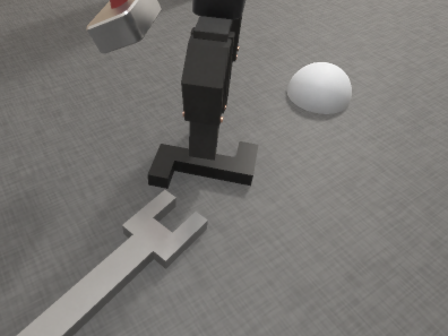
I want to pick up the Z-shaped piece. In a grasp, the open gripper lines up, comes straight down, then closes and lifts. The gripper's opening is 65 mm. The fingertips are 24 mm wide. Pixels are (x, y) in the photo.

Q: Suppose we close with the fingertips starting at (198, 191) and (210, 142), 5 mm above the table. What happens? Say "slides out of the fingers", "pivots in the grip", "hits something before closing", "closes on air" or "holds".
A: holds
